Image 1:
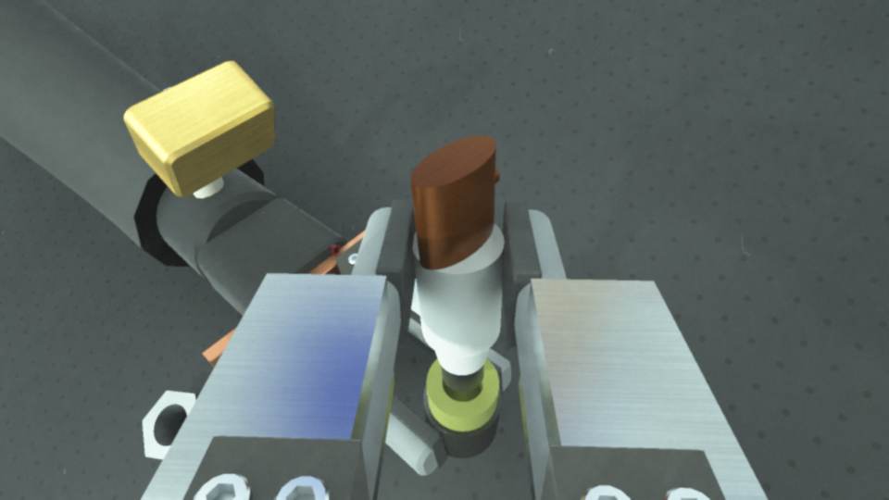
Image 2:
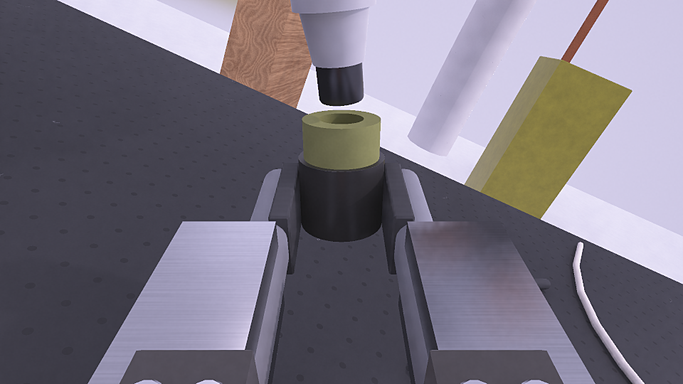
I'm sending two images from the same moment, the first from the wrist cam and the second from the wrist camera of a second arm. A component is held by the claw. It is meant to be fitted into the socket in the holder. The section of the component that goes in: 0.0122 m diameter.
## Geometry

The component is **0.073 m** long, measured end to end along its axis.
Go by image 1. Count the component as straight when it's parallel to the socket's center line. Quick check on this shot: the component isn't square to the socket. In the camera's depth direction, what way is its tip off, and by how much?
Toward the camera, 8°
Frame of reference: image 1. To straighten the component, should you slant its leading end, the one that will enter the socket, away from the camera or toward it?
away
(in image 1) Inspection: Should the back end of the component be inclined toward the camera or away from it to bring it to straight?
The back end should be inclined 8° toward the camera.
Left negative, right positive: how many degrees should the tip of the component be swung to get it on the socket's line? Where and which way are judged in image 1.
-2°
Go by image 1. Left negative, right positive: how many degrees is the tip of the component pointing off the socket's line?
2°
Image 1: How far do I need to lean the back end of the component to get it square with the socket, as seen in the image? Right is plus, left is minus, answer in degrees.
2°
